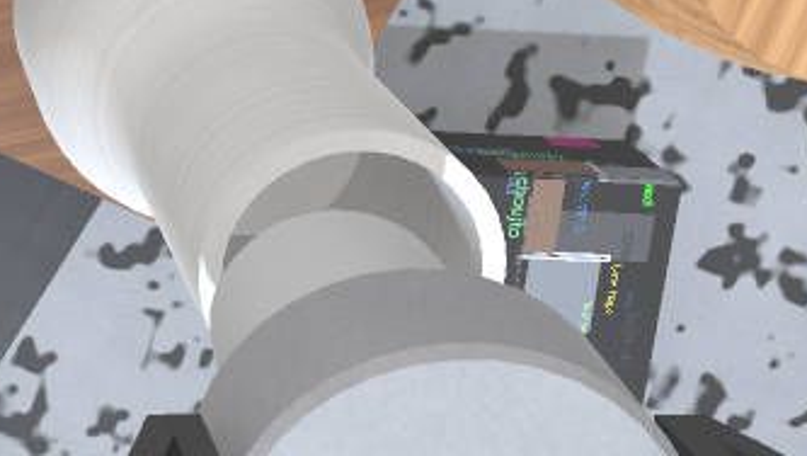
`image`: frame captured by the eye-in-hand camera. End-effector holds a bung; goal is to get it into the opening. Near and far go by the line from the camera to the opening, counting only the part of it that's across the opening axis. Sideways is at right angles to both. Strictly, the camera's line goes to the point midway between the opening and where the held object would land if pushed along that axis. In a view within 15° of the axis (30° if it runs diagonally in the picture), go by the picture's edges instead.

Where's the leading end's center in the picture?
(332, 322)

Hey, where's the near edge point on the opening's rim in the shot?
(284, 173)

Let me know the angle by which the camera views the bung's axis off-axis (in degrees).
31.1°

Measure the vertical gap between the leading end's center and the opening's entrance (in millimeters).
7.5 mm

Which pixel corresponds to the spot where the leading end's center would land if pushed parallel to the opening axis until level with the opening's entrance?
(311, 290)

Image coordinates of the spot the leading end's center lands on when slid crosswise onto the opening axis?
(373, 303)

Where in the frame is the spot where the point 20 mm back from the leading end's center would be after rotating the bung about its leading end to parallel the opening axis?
(394, 419)

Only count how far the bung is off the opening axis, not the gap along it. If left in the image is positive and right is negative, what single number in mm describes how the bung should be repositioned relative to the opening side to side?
-5.0 mm
